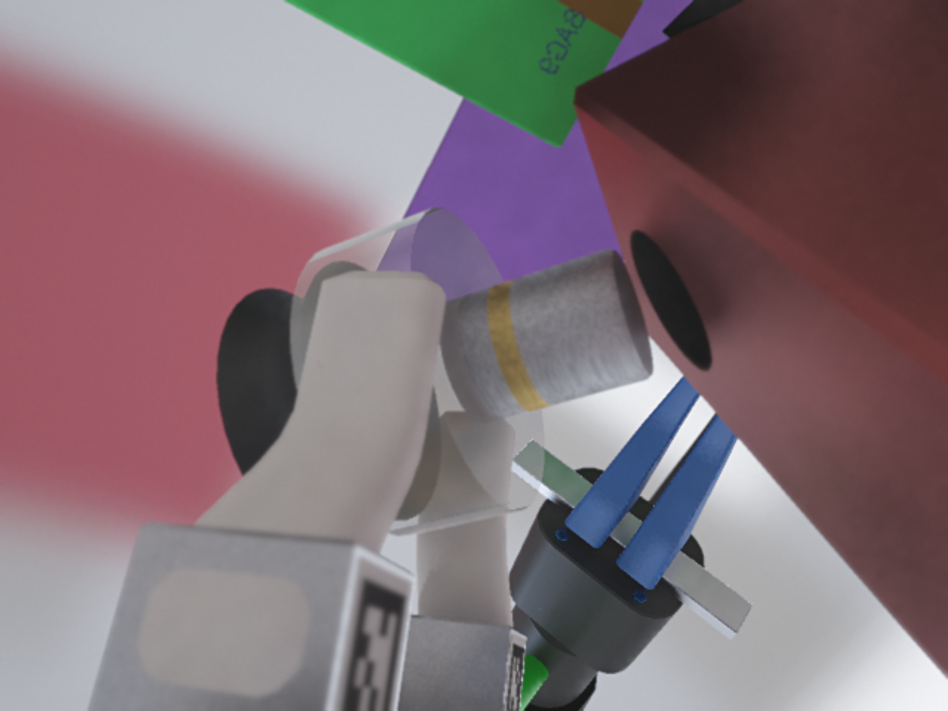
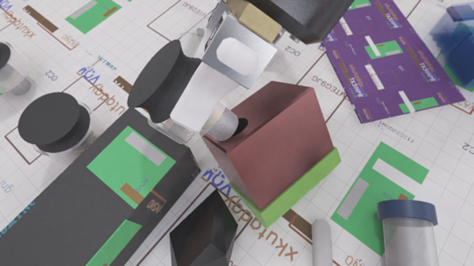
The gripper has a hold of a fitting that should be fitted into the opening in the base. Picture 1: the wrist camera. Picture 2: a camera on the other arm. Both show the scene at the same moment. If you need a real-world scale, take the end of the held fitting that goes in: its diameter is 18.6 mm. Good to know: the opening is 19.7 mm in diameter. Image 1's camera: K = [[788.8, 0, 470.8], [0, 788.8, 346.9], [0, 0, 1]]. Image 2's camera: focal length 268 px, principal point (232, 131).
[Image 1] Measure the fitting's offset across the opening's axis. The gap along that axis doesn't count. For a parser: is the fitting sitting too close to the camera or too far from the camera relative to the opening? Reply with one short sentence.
It is too far from the camera.

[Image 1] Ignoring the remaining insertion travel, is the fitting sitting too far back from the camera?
Yes.

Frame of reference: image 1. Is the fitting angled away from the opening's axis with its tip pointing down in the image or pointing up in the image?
Down

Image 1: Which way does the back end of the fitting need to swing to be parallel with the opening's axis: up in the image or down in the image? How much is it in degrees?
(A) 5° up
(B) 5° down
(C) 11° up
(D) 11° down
D

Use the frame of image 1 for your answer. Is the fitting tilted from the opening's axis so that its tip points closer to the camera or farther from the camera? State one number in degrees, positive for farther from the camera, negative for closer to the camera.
-19

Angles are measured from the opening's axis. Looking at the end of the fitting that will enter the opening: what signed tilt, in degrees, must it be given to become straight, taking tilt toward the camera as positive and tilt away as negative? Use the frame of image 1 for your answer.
-19°
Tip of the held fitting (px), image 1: (633, 312)
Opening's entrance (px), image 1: (669, 300)
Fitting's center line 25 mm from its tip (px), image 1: (466, 361)
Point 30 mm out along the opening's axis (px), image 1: (461, 407)
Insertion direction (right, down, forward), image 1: [0.89, -0.45, 0.00]
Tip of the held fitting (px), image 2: (226, 127)
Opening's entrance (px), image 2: (233, 127)
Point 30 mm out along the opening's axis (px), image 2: (210, 86)
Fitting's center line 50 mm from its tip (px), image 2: (158, 77)
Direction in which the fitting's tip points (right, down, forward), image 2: [0.65, 0.49, 0.58]
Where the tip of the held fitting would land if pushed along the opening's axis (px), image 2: (229, 132)
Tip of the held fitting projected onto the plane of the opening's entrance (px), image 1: (658, 299)

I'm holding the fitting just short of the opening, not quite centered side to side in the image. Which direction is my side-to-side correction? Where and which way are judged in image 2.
Rightward.
